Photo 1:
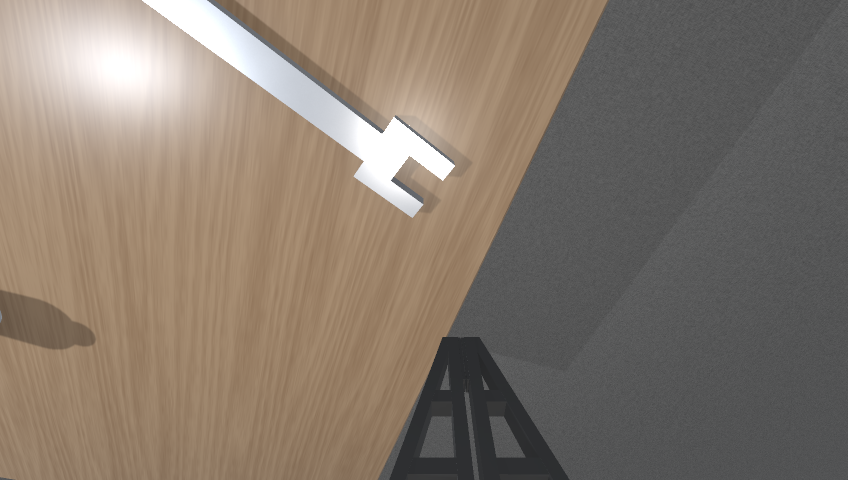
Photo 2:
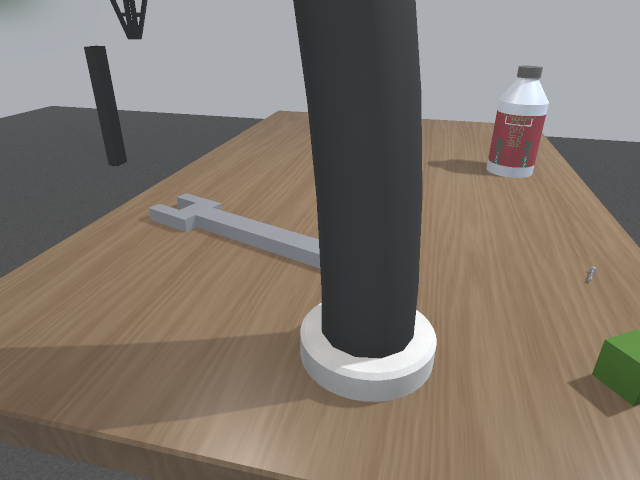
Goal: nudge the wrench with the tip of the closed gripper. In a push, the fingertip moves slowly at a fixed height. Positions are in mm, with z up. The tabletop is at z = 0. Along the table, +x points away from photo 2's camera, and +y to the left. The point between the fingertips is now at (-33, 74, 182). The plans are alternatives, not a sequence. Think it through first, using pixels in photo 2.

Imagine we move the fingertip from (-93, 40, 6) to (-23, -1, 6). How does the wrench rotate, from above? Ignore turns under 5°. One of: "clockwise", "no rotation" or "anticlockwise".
Center of mass: (259, 234)
Path: (177, 233) to (230, 207)
Looking along the push, its line passes 74 mm left of the center of mass.
Pushing on the left turns it clockwise.
Answer: clockwise

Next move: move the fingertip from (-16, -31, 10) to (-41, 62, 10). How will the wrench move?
Center of mass: (259, 234)
Path: (257, 201) to (170, 209)
Looking along the push, its line passes 82 mm right of the center of mass.
Pushing on the right turns it counterclockwise.
Answer: It slides, and turns counterclockwise by about 15° (seen from above).

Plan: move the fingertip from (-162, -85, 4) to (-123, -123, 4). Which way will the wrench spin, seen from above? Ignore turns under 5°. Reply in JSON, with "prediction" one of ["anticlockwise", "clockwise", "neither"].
Center of mass: (259, 234)
Path: (298, 271) to (340, 250)
Looking along the push, its line passes 75 mm right of the center of mass.
Pushing on the right turns it counterclockwise.
Answer: {"prediction": "anticlockwise"}

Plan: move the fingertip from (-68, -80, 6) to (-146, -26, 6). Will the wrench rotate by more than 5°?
Center of mass: (259, 234)
Path: (296, 223) to (233, 259)
Looking along the push, its line passes 13 mm left of the center of mass.
Pushing on the left turns it clockwise.
Answer: Yes.

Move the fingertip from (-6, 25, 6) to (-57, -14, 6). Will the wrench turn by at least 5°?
Center of mass: (259, 234)
Path: (211, 200) to (237, 218)
Looking along the push, its line passes 1 mm left of the center of mass.
That leaves almost no lever to turn it.
Answer: No
